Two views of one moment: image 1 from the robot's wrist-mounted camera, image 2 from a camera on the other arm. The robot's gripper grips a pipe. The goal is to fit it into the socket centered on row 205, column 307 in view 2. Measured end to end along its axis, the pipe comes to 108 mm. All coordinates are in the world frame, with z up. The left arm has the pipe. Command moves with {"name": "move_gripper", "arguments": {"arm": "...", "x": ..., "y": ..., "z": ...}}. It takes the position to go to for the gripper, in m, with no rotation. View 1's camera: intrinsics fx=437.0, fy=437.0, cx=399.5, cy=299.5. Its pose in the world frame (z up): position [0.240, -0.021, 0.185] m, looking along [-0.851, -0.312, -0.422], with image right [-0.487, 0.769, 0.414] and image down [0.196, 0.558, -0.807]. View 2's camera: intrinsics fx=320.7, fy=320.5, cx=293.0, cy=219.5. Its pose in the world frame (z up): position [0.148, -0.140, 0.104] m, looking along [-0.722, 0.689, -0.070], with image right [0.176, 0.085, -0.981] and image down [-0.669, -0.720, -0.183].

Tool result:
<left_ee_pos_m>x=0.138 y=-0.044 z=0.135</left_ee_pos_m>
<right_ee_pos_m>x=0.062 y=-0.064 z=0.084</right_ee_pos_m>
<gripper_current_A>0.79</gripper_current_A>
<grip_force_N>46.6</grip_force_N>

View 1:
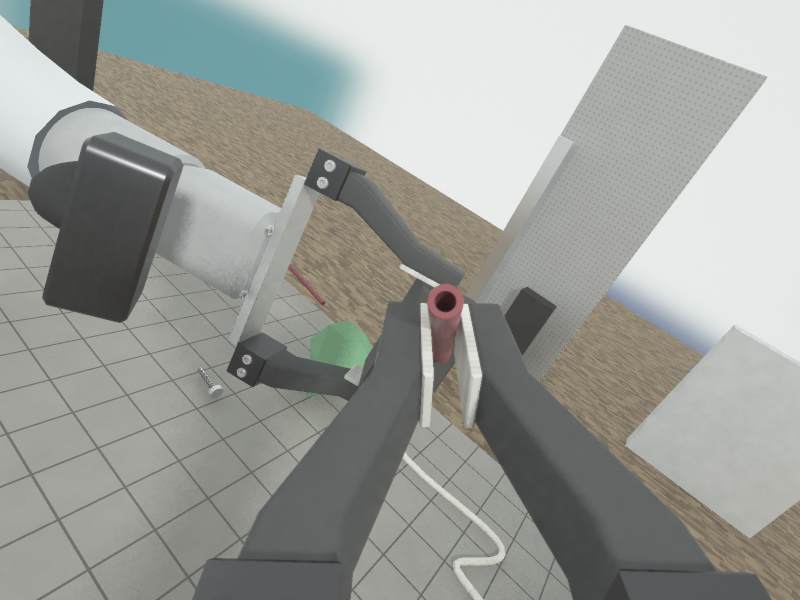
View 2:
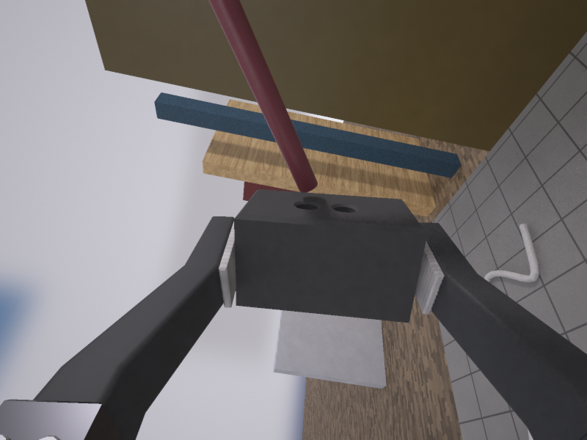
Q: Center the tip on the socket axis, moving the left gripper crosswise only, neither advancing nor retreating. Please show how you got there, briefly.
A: Now at x=0.138 y=-0.044 z=0.135
Move by x=0.003 y=-0.007 z=0.001
x: 0.138 + 0.003 = 0.141
y: -0.044 - 0.007 = -0.051
z: 0.135 + 0.001 = 0.136
Answer: {"name": "move_gripper", "arguments": {"arm": "left", "x": 0.141, "y": -0.051, "z": 0.136}}
